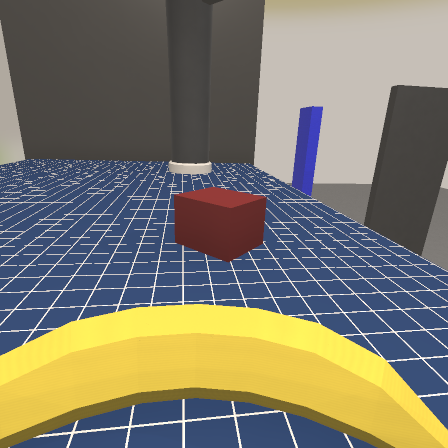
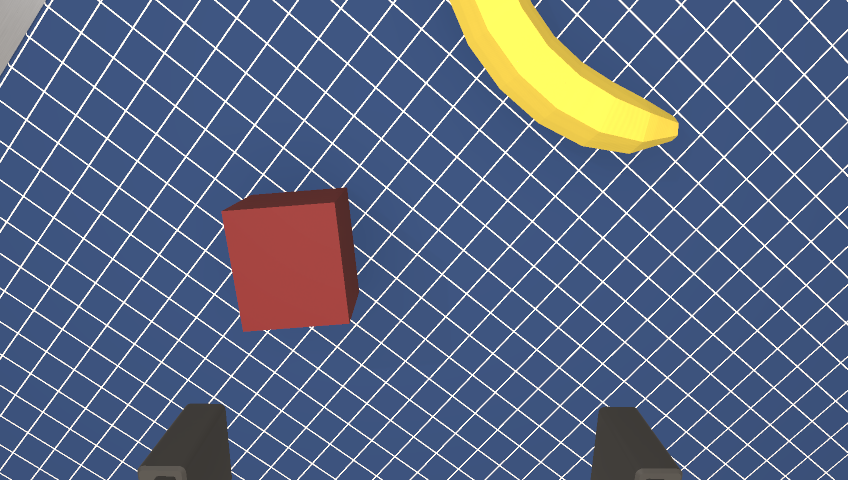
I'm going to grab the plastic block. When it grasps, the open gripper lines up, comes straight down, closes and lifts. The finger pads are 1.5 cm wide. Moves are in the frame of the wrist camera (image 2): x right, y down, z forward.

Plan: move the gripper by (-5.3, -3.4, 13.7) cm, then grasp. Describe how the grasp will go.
It's held firmly, and lifts cleanly.
